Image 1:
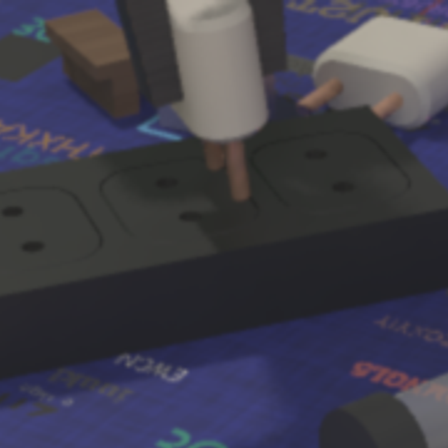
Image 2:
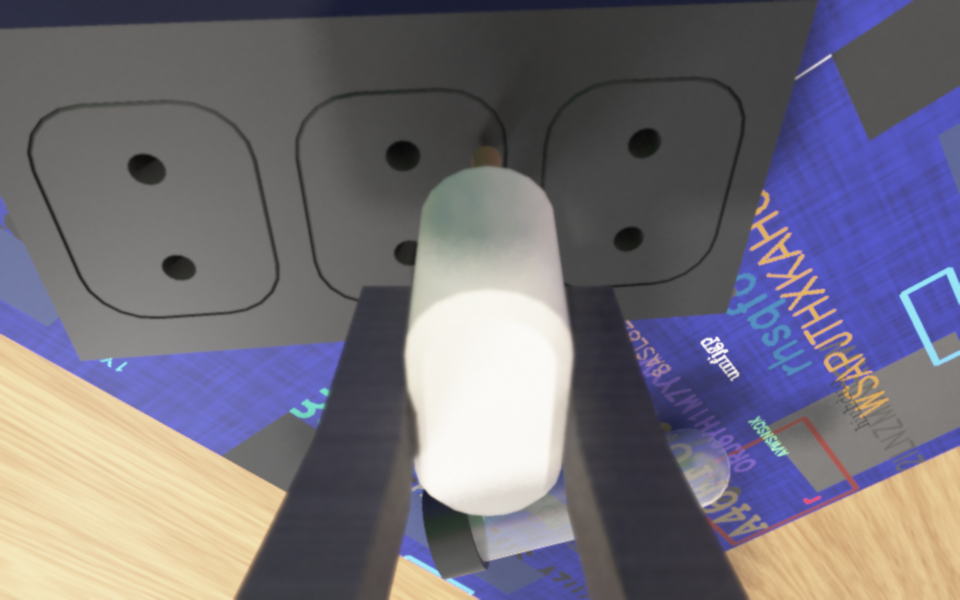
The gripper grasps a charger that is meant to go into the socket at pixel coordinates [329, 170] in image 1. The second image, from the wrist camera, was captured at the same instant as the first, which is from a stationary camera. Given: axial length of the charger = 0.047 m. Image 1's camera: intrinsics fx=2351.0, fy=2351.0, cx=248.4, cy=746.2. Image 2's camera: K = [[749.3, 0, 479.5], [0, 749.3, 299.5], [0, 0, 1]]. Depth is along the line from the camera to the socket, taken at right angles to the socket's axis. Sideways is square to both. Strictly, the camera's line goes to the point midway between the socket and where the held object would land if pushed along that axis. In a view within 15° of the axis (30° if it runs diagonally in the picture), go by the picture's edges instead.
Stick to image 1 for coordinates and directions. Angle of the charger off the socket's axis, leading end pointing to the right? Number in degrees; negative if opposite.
7
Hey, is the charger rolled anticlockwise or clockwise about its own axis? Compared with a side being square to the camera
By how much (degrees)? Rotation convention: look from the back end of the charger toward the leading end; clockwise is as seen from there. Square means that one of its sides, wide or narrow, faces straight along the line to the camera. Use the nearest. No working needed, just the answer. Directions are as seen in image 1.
15 deg anticlockwise
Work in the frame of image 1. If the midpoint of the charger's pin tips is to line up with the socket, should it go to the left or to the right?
Right
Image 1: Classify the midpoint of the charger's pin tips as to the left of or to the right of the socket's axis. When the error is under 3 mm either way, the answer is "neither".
Left
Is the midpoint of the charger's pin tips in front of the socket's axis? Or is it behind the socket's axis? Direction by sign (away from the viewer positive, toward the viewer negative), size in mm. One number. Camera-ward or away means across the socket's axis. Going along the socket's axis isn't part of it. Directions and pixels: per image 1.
-8.4
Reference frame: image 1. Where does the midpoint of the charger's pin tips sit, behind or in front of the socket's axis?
In front
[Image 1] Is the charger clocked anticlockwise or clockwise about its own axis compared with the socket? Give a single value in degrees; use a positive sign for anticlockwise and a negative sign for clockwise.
0
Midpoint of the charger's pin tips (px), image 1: (229, 182)
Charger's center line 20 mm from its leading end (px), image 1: (215, 105)
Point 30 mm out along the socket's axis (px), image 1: (327, 53)
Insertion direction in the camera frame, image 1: [0.03, 0.77, 0.64]
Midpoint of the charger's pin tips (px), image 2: (486, 209)
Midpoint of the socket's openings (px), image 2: (636, 193)
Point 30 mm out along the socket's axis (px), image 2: (694, 310)
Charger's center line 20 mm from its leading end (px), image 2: (486, 283)
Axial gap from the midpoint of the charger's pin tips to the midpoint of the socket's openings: 2.0 mm
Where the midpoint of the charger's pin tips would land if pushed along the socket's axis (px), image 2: (484, 202)
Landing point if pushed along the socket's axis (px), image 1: (229, 189)
